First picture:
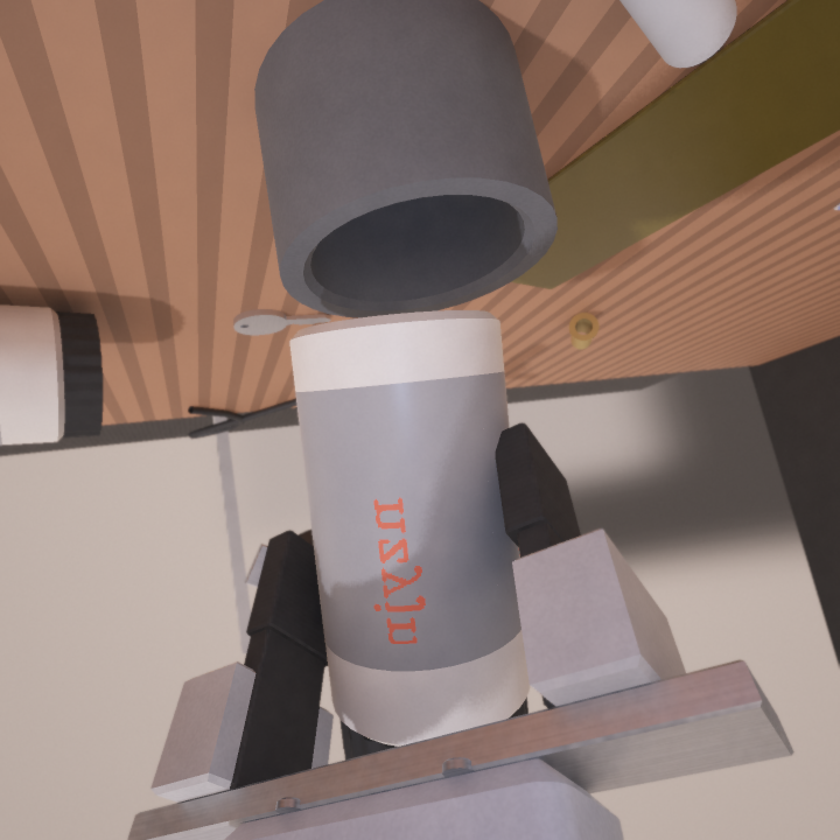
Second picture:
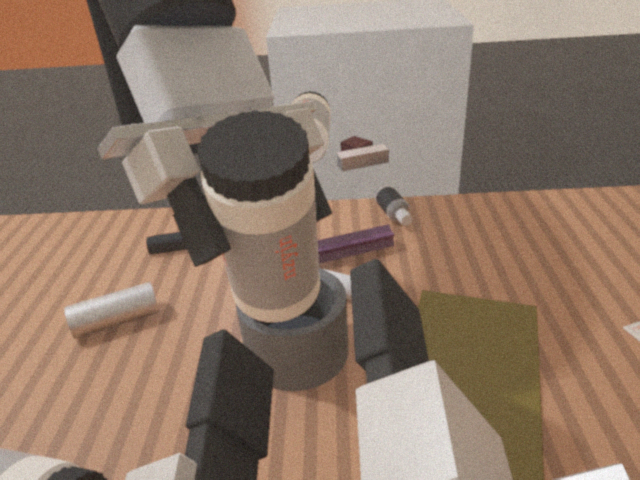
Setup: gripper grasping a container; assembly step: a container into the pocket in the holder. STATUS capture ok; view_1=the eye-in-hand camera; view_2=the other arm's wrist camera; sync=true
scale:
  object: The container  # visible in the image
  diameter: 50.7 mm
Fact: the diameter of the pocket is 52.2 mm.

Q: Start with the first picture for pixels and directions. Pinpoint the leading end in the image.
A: (394,324)
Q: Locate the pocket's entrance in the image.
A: (420,263)
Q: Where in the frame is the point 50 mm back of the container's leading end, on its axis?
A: (415,524)
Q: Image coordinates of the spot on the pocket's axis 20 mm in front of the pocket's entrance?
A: (435,341)
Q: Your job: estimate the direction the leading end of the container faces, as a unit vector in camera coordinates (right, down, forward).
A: [-0.10, -0.99, -0.09]
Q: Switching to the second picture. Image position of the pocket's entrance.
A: (291,297)
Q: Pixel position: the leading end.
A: (276,286)
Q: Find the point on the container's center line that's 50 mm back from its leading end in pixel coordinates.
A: (267,229)
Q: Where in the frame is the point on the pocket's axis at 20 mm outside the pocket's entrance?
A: (288,270)
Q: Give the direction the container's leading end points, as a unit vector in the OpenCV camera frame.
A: [0.03, 0.65, 0.75]
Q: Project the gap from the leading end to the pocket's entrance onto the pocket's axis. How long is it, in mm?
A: 13.1 mm
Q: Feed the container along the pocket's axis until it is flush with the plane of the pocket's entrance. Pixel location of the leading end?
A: (278,304)
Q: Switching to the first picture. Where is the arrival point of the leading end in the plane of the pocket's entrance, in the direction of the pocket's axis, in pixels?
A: (385,274)
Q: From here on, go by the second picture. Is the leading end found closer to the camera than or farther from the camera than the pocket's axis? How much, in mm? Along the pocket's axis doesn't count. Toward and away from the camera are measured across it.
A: closer, 4.6 mm
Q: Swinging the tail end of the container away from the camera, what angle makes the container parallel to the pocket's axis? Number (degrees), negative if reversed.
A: +16
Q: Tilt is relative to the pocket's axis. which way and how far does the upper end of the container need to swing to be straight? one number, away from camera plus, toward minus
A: +16°
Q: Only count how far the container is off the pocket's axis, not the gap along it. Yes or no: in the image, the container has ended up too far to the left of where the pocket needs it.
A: Yes
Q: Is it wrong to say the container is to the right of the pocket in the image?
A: Yes
